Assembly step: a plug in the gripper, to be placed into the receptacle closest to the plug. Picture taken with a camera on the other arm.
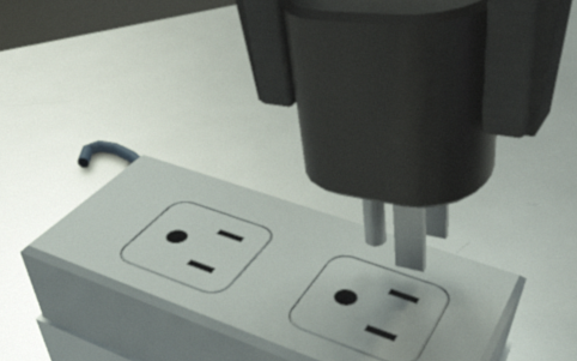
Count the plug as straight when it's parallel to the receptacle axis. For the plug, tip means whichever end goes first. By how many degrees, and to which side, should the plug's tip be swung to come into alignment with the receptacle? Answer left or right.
8.4 degrees, left

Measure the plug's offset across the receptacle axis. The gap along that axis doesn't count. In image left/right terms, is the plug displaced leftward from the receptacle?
No

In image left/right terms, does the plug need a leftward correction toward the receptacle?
Yes

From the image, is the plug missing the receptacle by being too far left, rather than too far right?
No

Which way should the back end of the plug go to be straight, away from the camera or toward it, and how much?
Toward the camera, 3.3 degrees.

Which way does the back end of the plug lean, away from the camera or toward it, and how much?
Away from the camera, 3.3 degrees.

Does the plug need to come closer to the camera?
Yes.

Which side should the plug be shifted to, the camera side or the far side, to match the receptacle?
The camera side, 12 mm.
